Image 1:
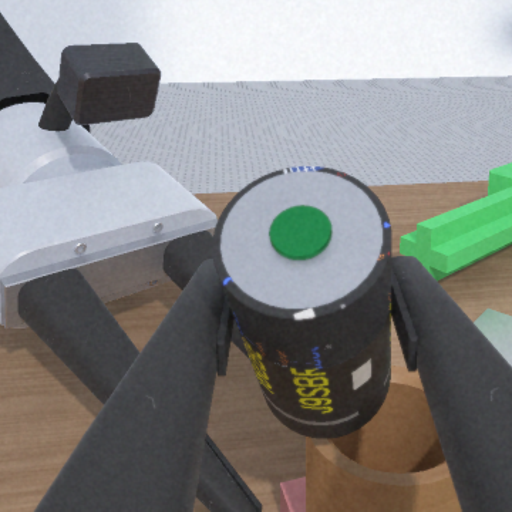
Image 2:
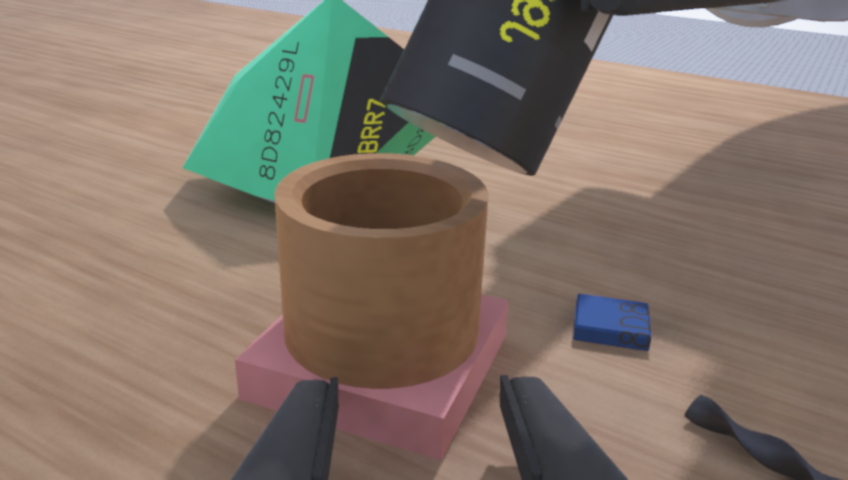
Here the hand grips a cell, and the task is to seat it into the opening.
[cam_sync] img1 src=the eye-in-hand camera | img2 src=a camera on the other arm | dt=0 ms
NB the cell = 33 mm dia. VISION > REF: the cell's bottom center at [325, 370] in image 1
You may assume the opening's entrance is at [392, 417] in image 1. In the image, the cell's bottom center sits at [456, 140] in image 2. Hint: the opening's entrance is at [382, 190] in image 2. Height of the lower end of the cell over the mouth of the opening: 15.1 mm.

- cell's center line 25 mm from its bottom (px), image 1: [317, 324]
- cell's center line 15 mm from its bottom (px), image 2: [490, 69]
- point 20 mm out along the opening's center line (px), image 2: [383, 98]
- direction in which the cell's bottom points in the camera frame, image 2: [-0.44, 0.90, 0.04]
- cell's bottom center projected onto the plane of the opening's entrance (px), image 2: [452, 211]
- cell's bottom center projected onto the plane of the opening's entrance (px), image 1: [324, 421]

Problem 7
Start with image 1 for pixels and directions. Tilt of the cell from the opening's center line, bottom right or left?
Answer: right

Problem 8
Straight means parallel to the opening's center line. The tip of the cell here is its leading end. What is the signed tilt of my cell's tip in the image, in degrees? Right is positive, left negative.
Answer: 2°

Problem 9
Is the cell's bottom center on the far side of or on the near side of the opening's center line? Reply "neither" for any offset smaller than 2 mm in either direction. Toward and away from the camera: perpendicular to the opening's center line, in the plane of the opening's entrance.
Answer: near side

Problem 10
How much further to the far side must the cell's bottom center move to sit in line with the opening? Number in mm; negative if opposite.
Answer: 3.1

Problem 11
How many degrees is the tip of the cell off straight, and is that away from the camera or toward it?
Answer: 33°, away from the camera

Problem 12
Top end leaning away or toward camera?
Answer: toward
